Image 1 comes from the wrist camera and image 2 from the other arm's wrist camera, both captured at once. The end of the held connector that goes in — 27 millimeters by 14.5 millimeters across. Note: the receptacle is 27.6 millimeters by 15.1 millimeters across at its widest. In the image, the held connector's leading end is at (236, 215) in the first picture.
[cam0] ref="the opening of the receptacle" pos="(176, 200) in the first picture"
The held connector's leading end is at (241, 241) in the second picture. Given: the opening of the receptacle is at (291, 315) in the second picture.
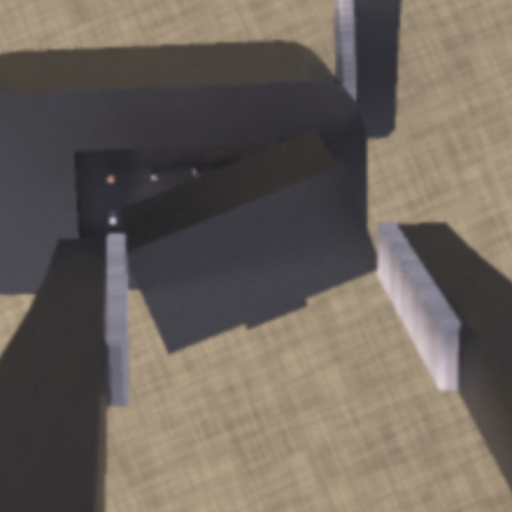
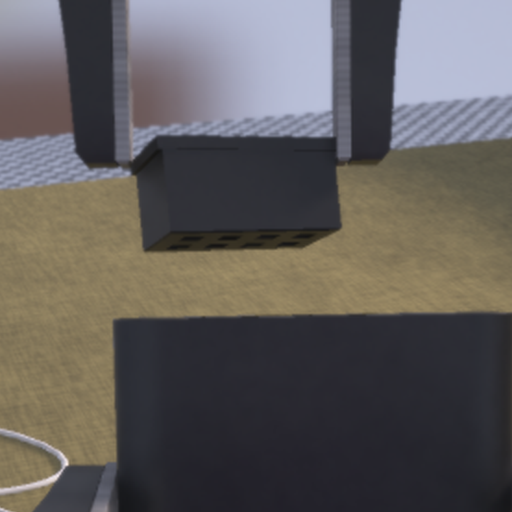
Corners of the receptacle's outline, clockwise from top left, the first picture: (74, 151), (274, 142), (276, 248), (79, 257)
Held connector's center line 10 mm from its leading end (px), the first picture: (249, 247)
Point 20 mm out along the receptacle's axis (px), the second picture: (289, 183)
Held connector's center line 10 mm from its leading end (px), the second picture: (235, 176)
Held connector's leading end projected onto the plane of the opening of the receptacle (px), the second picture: (243, 316)
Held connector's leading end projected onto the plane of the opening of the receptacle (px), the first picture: (230, 193)

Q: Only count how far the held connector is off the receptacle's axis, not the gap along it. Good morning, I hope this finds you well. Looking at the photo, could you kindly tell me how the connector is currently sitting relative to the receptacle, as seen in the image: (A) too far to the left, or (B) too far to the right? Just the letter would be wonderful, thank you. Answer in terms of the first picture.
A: B

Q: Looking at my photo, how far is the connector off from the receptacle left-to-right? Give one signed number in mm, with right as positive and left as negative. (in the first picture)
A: +7 mm

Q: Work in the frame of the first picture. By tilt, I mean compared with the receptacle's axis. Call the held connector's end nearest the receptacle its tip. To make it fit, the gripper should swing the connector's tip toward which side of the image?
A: Right

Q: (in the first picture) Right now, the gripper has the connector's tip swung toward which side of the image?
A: Left

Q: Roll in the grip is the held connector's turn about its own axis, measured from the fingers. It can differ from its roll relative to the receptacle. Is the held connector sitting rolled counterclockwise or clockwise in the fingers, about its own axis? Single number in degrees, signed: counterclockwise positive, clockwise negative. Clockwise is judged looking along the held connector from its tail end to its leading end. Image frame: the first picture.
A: +20

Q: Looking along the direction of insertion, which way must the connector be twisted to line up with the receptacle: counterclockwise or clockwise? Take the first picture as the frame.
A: clockwise

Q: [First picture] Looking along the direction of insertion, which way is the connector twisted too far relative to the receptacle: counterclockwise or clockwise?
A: counterclockwise

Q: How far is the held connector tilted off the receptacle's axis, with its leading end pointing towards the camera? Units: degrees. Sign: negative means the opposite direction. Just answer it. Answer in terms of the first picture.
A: +8

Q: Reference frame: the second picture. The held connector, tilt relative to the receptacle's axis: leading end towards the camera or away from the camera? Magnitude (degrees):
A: 7 deg towards

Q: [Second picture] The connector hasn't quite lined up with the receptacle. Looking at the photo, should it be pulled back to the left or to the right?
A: It should be pulled back to the right.

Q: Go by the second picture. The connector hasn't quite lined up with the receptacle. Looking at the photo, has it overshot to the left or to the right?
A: It has overshot to the left.
